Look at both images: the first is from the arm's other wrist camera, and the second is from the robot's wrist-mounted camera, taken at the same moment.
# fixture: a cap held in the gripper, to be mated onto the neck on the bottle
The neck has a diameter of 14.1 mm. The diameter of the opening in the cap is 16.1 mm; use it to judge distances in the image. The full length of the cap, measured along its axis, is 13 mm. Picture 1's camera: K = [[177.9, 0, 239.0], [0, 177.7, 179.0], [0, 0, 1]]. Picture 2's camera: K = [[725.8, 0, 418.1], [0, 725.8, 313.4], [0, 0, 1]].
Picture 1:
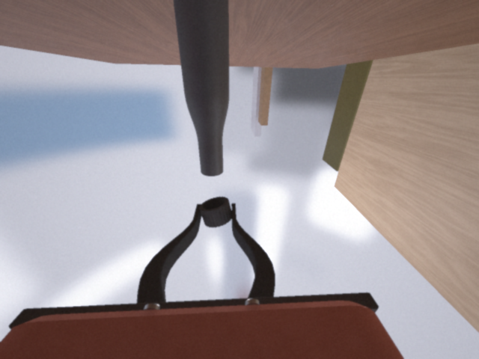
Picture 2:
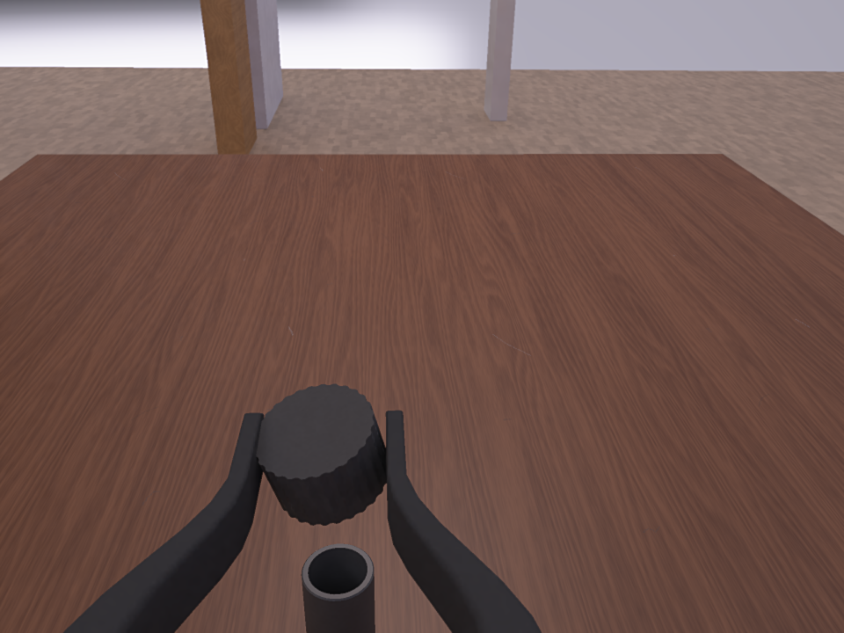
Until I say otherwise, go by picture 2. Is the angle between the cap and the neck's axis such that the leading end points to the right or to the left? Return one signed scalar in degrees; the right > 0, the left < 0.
+13.3

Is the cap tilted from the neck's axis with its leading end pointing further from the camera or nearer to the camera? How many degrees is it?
further, 9.1°
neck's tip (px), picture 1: (212, 171)
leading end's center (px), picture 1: (214, 203)
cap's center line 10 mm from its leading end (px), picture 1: (217, 215)
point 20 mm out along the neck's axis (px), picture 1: (213, 198)
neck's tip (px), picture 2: (337, 570)
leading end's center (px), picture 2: (333, 475)
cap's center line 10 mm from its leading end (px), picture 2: (317, 438)
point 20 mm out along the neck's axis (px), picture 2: (333, 491)
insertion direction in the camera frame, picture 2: [-0.02, 0.88, 0.48]
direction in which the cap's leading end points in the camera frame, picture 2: [0.19, 0.76, 0.62]
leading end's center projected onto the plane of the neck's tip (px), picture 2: (338, 571)
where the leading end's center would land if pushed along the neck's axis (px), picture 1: (212, 171)

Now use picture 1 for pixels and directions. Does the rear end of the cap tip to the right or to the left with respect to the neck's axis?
right

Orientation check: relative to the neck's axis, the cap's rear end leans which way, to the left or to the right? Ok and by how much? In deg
right, 11.3°
